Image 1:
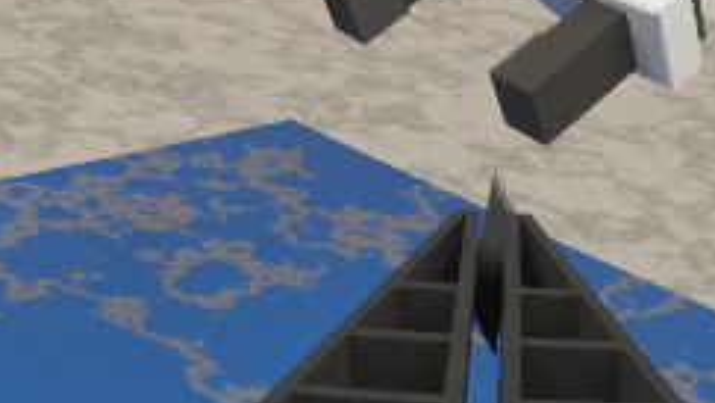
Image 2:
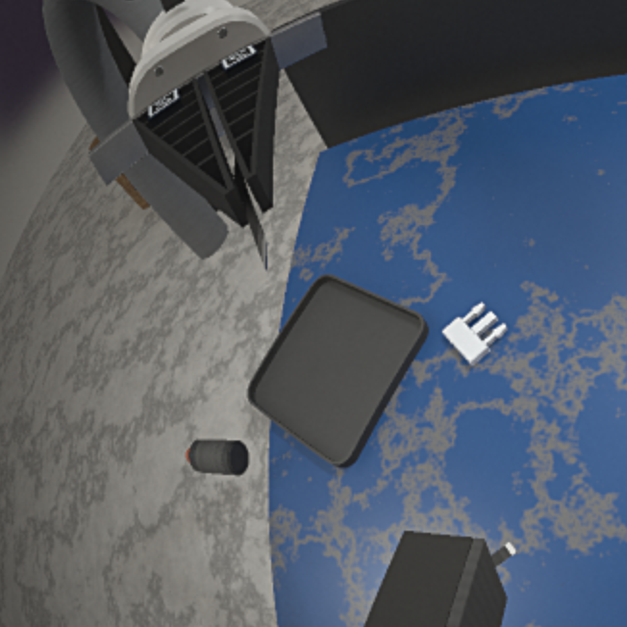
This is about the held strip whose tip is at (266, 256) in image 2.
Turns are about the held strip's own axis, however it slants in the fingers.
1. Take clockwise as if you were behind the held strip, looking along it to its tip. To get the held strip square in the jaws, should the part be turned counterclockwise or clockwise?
clockwise
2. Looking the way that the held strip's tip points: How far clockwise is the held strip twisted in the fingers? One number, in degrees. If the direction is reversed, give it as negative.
-29
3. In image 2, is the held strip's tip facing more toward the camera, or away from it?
toward
